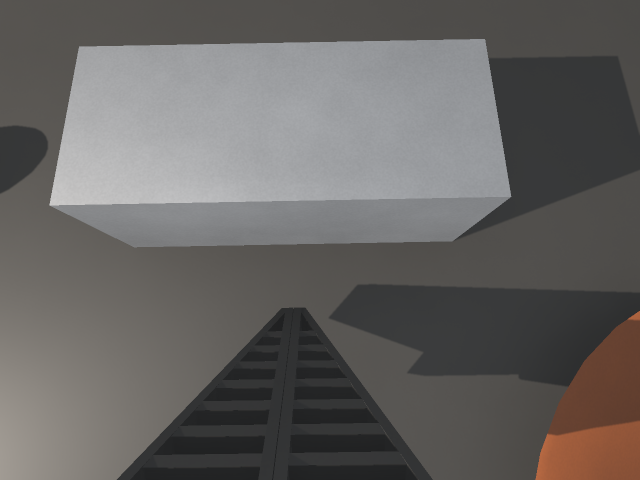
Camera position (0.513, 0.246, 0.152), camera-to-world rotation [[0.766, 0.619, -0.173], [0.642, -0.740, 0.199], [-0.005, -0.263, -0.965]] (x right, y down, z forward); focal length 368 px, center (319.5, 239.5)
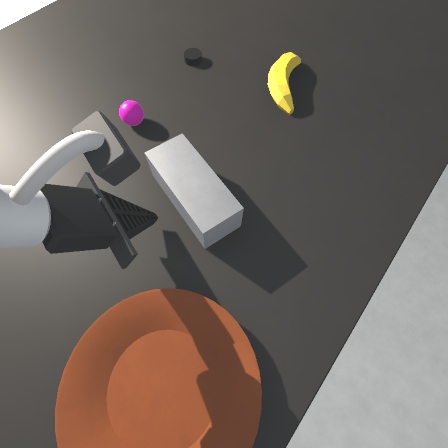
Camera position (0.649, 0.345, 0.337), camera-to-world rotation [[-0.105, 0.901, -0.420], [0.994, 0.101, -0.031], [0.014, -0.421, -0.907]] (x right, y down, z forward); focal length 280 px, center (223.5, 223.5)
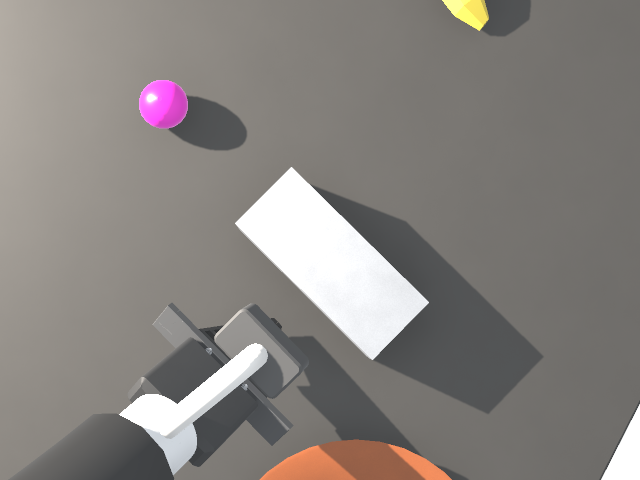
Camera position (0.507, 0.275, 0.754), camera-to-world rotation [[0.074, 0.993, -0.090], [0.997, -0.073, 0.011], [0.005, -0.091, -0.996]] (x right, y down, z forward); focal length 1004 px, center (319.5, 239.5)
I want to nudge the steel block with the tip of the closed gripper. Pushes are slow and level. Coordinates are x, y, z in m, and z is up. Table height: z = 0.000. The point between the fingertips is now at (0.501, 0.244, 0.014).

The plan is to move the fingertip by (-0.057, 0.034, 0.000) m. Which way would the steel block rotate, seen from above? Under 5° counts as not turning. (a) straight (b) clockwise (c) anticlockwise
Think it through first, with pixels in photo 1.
The push goes from (294, 320) to (244, 165).
In photo 1, it goes mostly up.
The center of mass is at (288, 155). Projected to the push's height, it's at (290, 169).
The push's line passes left of the center of mass.
Pushing up, left of the center of mass, turns it clockwise.
Answer: b
